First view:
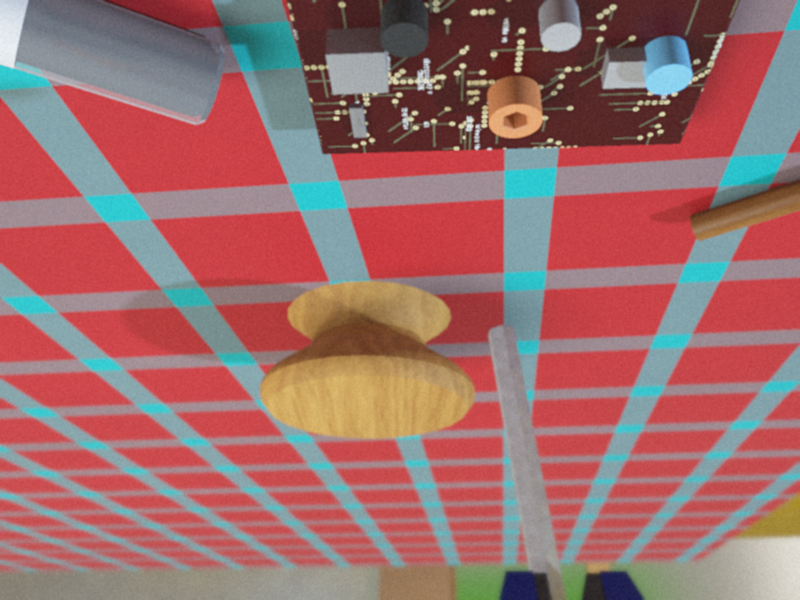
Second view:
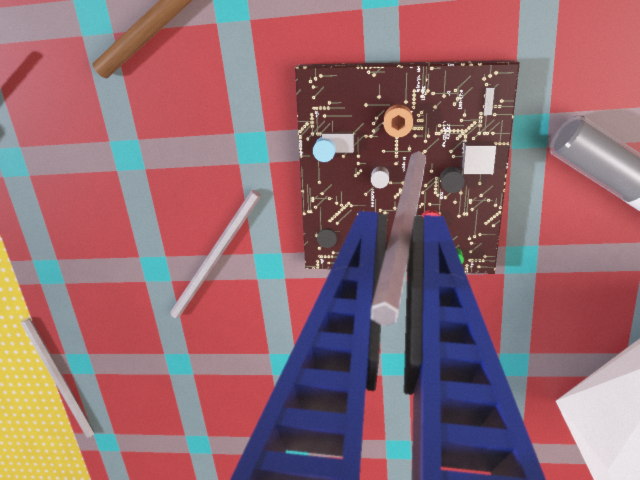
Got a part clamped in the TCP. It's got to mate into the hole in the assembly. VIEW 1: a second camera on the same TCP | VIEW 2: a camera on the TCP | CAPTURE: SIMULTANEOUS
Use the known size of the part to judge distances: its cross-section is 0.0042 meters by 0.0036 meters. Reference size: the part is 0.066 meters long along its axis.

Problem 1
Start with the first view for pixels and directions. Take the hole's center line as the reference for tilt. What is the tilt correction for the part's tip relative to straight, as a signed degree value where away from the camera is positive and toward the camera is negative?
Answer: -2°
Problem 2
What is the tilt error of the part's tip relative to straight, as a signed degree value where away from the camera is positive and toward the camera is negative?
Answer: +2°
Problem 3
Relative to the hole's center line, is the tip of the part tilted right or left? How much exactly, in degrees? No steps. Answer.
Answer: left, 6 degrees
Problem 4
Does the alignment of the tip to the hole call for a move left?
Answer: no
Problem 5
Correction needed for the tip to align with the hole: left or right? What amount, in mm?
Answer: right, 4 mm
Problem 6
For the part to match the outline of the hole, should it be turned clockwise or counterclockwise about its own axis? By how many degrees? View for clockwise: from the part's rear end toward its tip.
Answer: counterclockwise, 3 degrees
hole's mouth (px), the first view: [515, 121]
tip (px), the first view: [500, 330]
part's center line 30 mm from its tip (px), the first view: [538, 535]
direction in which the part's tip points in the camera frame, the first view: [-0.11, -0.87, 0.49]
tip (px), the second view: [418, 158]
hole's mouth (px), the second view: [398, 122]
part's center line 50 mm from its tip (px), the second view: [396, 259]
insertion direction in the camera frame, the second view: [0.12, -0.42, 0.90]
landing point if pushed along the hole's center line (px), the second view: [413, 123]
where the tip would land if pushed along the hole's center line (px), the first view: [488, 121]
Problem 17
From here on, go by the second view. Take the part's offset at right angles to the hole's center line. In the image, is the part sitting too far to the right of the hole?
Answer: Yes
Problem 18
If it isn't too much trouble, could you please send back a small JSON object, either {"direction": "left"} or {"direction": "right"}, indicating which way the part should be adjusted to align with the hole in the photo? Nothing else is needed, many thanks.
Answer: {"direction": "left"}
